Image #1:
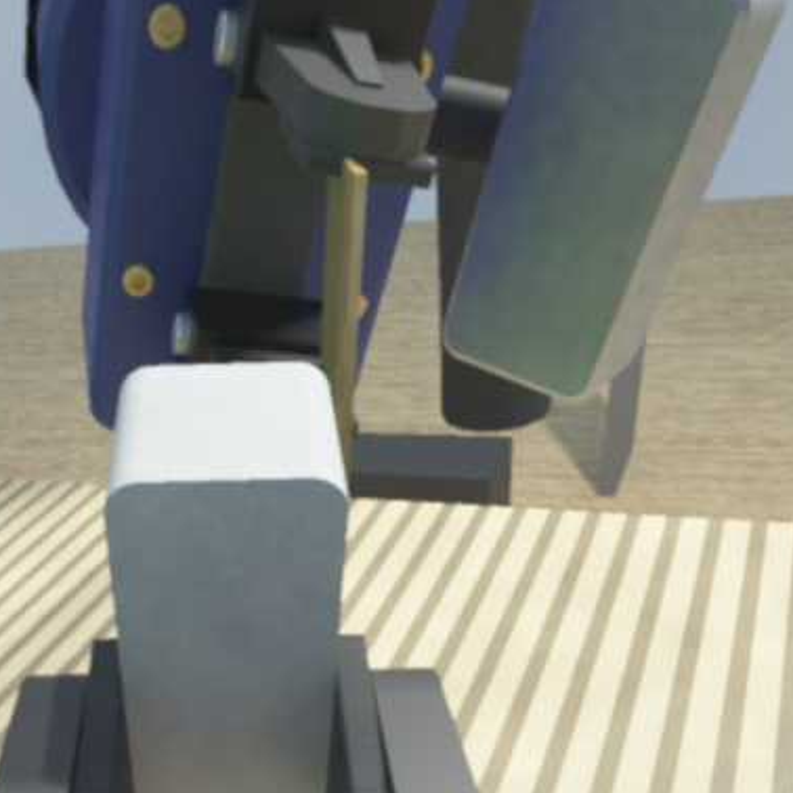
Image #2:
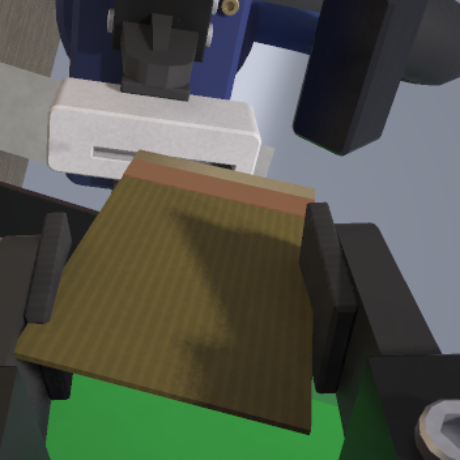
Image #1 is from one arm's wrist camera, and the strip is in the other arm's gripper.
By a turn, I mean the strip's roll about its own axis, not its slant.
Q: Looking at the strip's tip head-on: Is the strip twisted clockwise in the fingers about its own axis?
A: no
